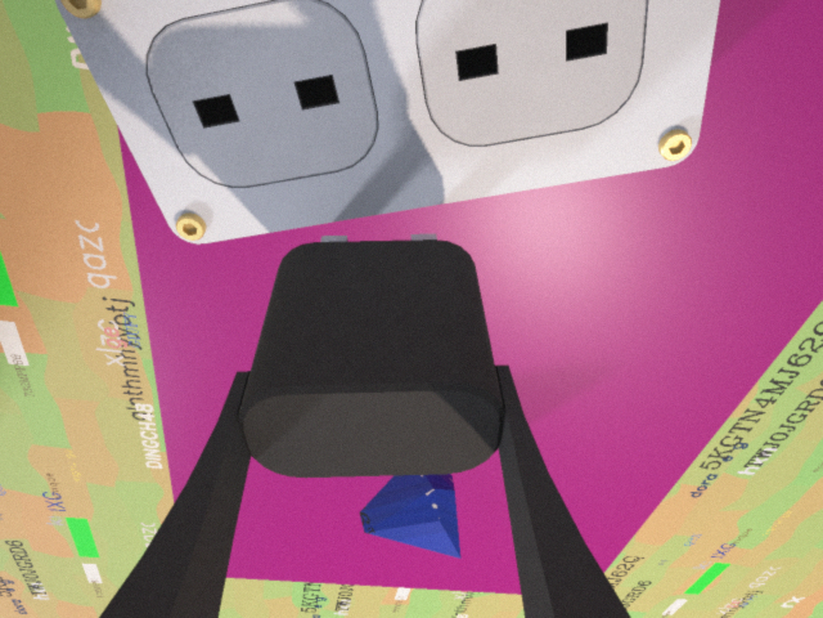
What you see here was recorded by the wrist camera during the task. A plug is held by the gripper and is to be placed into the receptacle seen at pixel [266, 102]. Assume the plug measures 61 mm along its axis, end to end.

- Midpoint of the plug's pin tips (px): (379, 240)
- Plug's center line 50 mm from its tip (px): (374, 389)
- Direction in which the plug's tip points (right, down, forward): [-0.03, -0.63, 0.77]
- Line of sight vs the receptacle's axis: 23°
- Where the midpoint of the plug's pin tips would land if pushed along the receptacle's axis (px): (379, 240)
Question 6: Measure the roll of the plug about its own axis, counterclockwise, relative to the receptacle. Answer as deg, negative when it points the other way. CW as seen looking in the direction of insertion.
-9
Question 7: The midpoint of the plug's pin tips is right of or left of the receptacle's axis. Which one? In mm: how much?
Right, 31 mm
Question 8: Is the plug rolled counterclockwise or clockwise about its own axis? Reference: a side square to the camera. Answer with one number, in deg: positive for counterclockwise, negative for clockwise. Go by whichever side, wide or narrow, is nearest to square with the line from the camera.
4
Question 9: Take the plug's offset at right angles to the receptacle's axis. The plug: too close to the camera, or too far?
Too far
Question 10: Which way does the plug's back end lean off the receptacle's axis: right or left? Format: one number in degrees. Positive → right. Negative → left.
0
